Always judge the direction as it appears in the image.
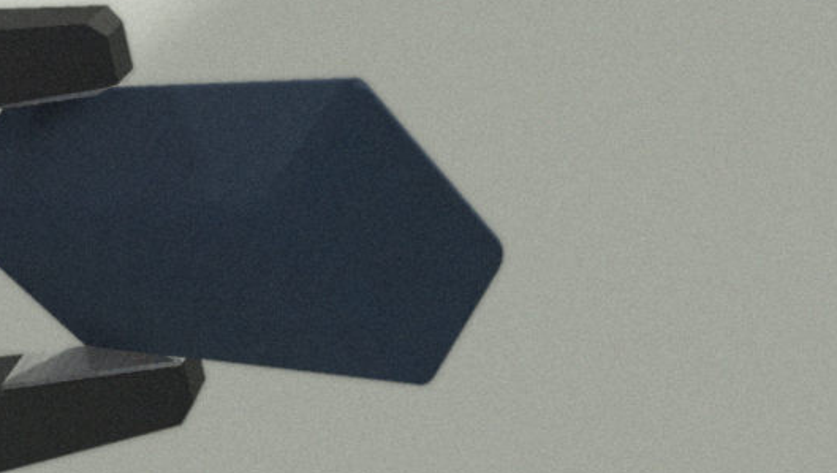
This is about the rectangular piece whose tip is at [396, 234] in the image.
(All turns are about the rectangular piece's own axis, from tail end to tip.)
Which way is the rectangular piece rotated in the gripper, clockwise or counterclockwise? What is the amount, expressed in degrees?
Counterclockwise, 31°
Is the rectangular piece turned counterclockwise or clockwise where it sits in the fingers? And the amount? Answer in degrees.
Counterclockwise, 31°
